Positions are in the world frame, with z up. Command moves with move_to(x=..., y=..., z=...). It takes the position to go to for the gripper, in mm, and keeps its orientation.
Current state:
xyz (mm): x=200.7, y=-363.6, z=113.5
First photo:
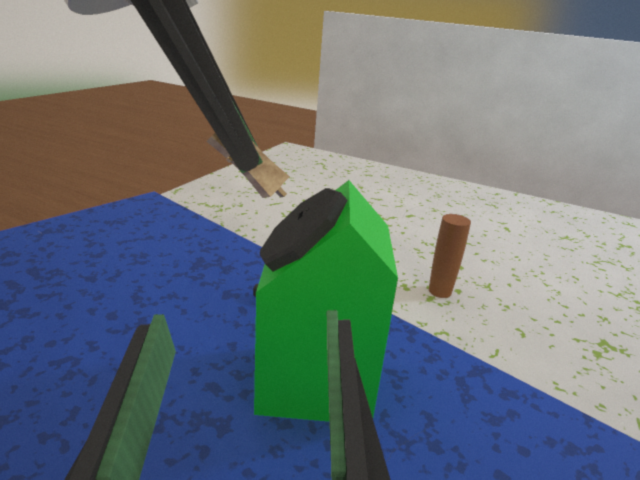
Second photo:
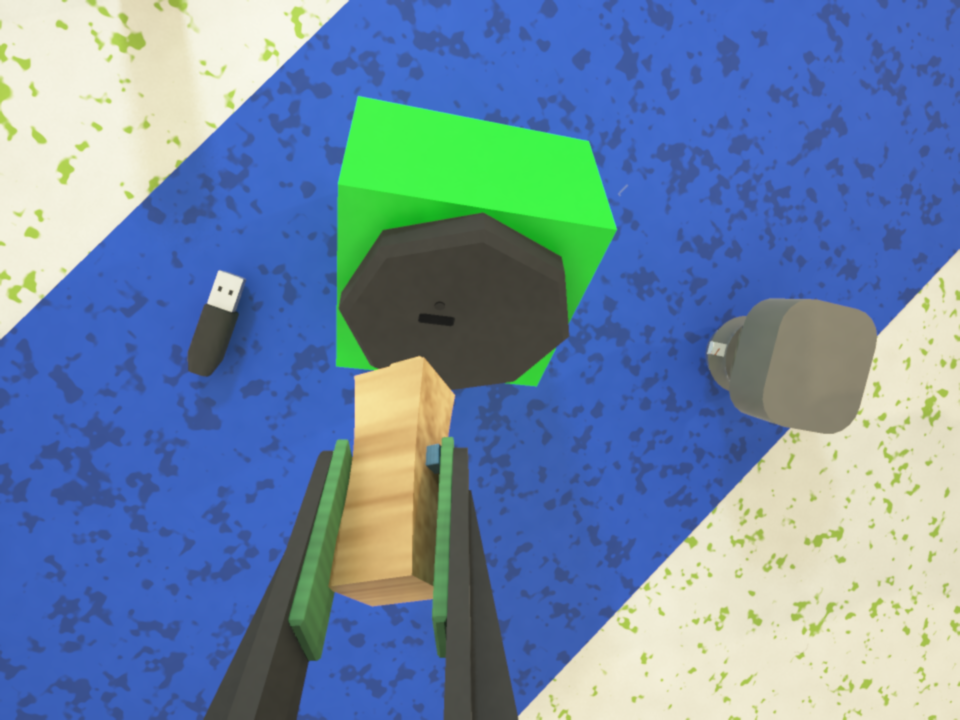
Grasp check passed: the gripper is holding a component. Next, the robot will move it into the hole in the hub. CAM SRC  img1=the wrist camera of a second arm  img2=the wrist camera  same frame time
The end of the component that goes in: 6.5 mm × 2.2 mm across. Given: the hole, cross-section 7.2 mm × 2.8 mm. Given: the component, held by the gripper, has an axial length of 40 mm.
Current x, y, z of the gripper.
x=200.7, y=-363.6, z=113.5
